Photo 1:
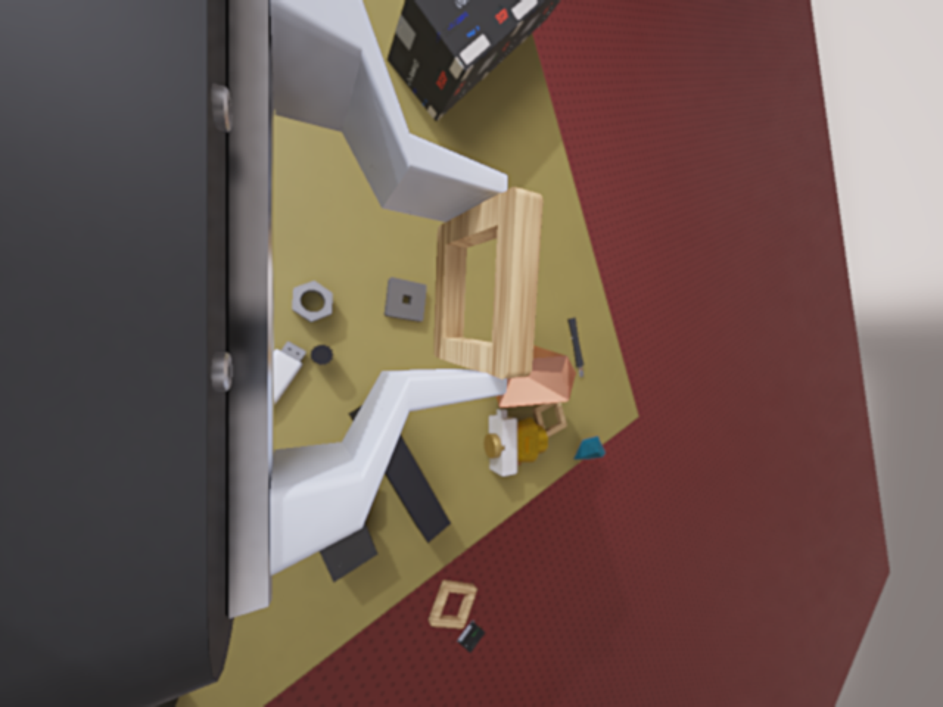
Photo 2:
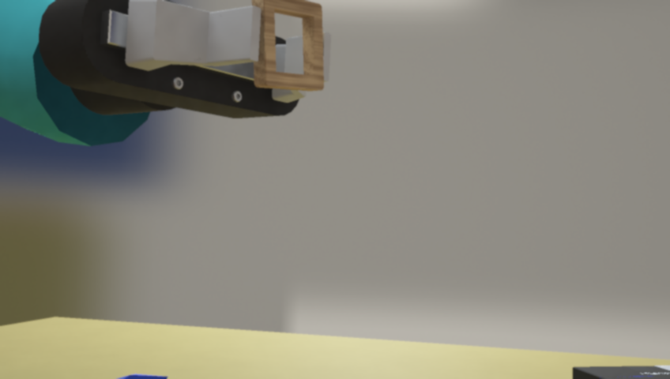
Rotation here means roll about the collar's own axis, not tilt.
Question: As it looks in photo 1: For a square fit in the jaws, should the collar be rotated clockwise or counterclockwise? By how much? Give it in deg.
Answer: Counterclockwise, 7°
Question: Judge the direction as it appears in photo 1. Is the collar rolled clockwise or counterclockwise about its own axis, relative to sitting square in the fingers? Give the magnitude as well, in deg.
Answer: Clockwise, 7°
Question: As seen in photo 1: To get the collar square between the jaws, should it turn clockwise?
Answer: No
